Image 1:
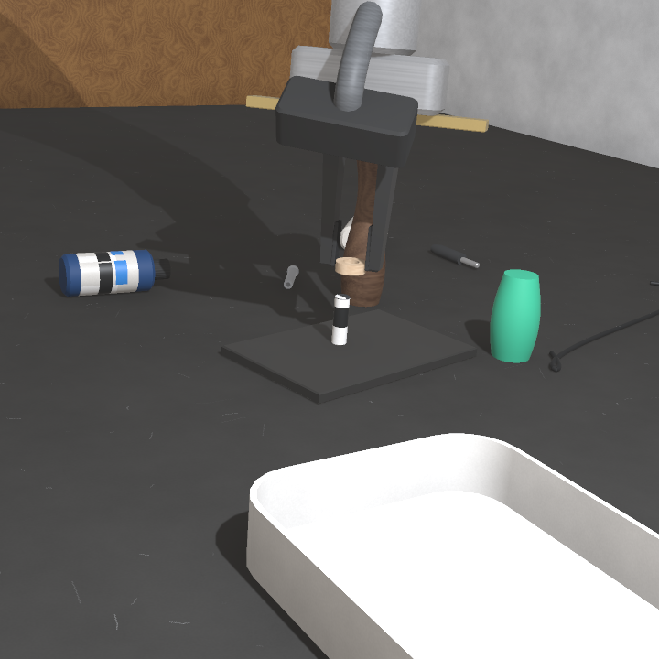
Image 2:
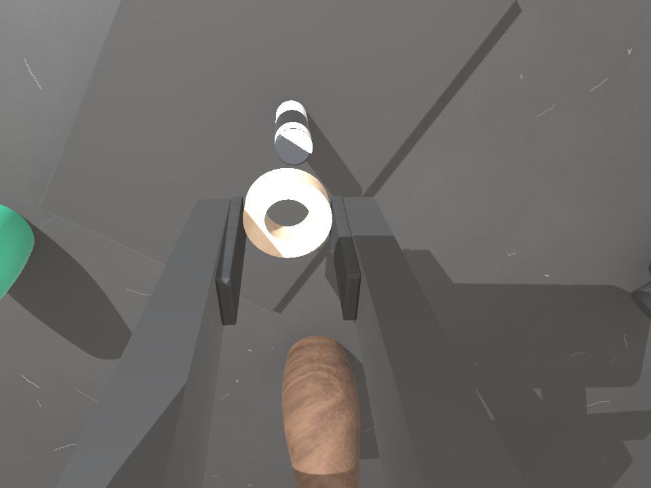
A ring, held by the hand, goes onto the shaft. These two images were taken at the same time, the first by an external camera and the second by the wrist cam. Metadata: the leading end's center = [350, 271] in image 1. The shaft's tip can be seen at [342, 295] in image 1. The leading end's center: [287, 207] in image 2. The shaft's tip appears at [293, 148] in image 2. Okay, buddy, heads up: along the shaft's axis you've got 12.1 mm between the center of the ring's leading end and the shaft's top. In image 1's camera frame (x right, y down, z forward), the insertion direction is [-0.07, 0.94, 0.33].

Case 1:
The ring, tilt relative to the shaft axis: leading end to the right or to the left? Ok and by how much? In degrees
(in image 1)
0°
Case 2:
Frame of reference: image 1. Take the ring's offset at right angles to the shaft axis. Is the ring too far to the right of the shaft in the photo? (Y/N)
Y
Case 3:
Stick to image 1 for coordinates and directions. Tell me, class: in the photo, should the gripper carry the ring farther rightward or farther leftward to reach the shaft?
It should carry it farther leftward.
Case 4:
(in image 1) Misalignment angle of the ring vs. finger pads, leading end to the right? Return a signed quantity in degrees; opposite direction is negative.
0
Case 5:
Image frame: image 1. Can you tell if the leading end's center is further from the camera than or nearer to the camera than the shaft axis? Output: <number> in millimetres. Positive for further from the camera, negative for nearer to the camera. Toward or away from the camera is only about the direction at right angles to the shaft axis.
8.0
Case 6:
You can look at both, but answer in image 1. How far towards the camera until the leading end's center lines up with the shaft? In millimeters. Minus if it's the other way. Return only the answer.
8.0
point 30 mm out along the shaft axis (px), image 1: [346, 244]
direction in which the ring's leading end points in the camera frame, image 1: [-0.07, 0.94, 0.33]
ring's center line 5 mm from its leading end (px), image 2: [287, 218]
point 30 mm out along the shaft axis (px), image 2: [298, 208]
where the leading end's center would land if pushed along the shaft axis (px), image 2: [287, 184]
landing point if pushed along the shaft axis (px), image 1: [348, 292]
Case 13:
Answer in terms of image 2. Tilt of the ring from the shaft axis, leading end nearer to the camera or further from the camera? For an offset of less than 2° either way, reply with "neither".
neither
